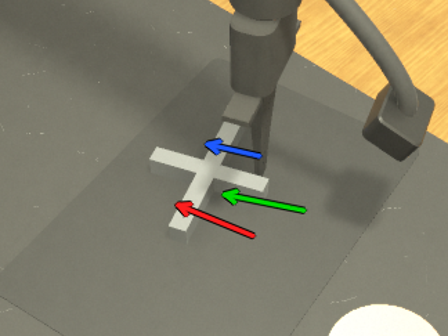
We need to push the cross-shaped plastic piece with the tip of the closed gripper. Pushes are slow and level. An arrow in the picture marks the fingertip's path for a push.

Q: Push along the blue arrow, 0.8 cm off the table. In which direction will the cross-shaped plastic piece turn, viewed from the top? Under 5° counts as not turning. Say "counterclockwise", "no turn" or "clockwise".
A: counterclockwise
